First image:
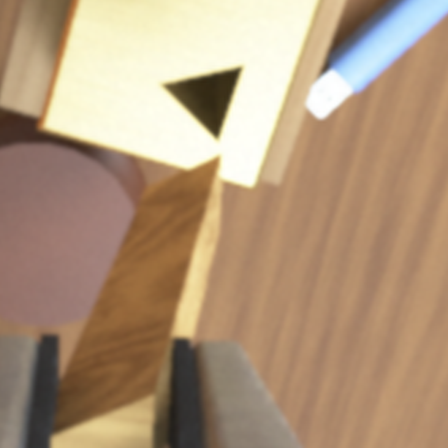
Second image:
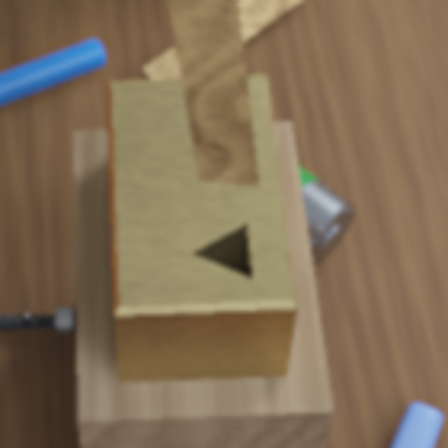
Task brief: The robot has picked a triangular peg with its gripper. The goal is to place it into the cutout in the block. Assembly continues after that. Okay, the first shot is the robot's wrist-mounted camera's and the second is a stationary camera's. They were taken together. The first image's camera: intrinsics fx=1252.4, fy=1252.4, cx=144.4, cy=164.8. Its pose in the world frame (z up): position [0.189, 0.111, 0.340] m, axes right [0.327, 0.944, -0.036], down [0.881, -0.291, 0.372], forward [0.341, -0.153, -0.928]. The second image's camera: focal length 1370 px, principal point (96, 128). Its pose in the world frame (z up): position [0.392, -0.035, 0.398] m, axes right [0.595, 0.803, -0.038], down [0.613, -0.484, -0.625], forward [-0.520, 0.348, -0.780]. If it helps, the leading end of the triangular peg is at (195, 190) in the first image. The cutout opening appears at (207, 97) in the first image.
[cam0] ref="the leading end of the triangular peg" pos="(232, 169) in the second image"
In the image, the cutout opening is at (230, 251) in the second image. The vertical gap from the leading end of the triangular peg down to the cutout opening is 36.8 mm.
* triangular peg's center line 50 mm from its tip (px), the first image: (151, 326)
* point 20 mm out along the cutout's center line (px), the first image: (208, 136)
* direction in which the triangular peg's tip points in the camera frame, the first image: [0.14, -0.30, 0.94]
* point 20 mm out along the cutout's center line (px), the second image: (234, 202)
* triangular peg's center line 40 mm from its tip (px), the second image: (214, 41)
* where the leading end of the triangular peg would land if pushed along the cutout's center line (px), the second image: (226, 263)
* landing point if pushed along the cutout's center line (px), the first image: (195, 112)
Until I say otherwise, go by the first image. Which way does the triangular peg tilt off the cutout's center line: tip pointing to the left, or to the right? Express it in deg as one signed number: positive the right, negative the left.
+6
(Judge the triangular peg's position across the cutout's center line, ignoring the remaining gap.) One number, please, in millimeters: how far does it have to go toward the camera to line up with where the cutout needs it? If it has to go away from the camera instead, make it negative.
+3 mm
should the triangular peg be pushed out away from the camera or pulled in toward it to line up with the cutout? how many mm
pulled in toward the camera, 3 mm
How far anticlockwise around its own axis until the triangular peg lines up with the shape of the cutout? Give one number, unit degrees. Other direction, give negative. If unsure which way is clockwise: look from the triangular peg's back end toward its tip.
-14
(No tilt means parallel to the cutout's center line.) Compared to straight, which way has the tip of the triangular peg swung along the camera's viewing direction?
Away from the camera
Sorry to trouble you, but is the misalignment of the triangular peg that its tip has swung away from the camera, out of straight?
Yes
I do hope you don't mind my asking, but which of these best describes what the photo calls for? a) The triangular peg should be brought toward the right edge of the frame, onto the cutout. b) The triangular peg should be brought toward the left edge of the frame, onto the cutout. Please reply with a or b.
a
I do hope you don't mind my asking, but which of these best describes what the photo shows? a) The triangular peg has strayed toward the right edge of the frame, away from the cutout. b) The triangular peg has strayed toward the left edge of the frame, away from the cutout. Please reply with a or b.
b
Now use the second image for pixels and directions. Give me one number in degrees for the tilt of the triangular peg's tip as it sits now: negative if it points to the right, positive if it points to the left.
-7°
